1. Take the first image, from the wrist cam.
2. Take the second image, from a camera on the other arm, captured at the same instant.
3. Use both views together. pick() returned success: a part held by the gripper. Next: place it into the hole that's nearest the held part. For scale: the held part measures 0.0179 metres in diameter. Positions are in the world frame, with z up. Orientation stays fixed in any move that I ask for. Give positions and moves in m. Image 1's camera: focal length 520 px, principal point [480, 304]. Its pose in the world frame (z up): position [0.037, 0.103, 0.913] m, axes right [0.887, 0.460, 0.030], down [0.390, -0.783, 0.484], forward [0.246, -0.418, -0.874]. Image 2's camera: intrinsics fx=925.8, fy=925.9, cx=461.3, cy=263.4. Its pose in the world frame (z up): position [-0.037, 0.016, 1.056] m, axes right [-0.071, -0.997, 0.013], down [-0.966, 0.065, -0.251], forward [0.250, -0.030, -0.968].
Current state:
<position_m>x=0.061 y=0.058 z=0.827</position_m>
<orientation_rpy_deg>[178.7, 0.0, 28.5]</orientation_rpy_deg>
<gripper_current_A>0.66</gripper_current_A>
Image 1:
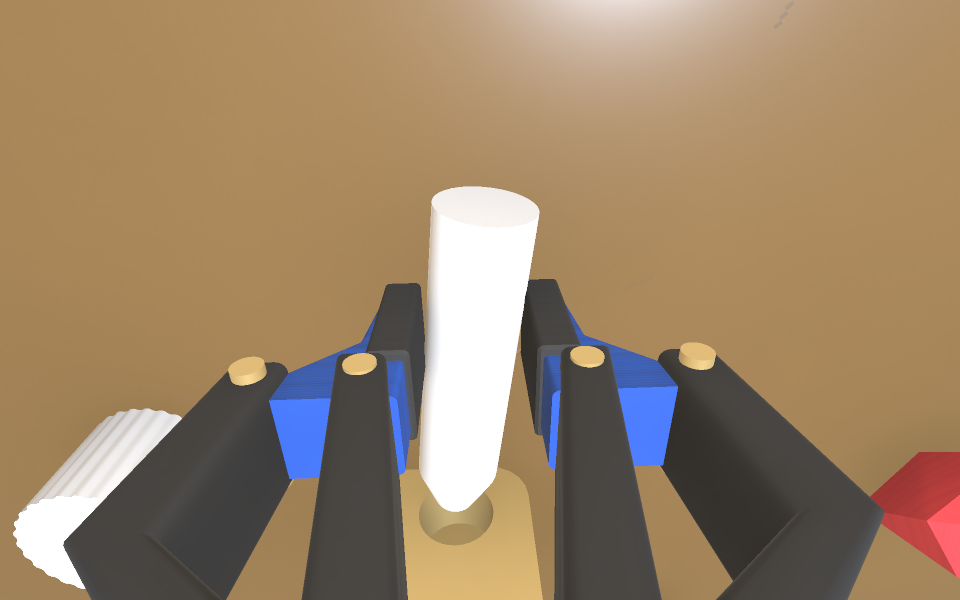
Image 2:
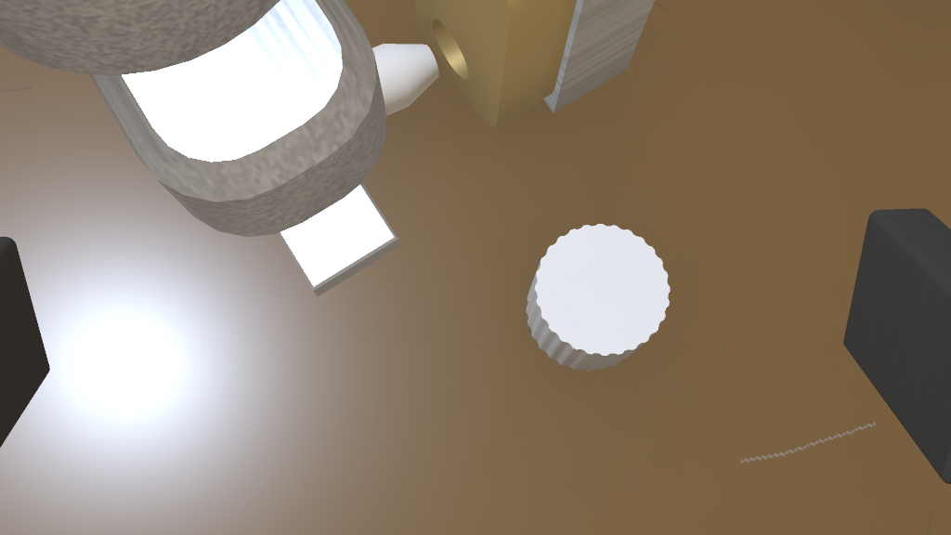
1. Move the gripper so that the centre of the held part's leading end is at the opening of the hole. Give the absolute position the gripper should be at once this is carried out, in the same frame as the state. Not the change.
x=0.064 y=0.053 z=0.827
